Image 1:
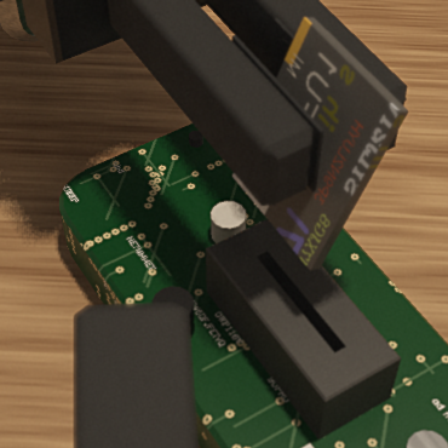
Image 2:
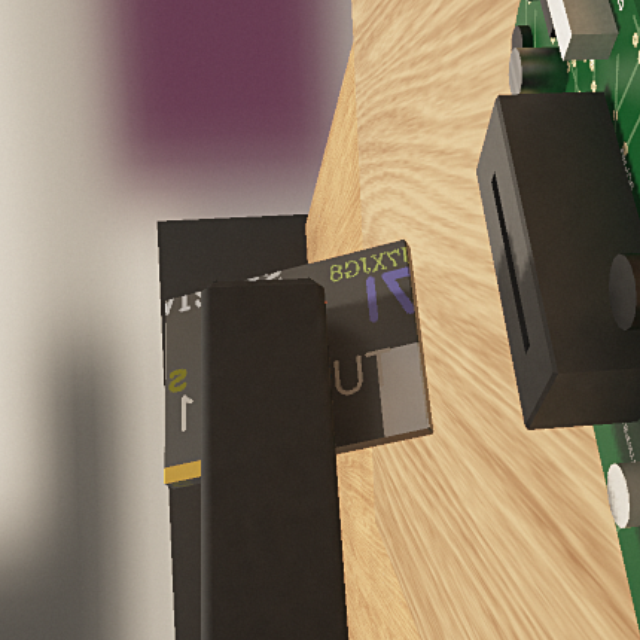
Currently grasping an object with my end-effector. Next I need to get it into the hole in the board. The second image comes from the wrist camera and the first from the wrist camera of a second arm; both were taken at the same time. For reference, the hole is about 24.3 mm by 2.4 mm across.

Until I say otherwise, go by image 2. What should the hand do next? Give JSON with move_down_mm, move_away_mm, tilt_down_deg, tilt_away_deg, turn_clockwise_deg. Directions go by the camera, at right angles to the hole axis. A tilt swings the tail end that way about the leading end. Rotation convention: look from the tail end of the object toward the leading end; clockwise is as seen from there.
{"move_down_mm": -7.9, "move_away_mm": 4.3, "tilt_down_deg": -10, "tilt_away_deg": -21, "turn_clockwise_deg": 0}
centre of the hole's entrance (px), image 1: (299, 300)
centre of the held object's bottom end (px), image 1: (274, 221)
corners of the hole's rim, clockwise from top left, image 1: (256, 256), (267, 250), (346, 346), (334, 353)
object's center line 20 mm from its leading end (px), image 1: (322, 126)
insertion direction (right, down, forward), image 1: [-0.02, 0.59, 0.81]
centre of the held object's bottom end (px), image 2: (419, 332)
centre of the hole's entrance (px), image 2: (509, 259)
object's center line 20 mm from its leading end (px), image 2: (258, 369)
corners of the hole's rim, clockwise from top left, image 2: (494, 170), (530, 345), (525, 354), (491, 182)
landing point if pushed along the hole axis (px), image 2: (522, 325)
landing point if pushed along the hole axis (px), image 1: (271, 265)
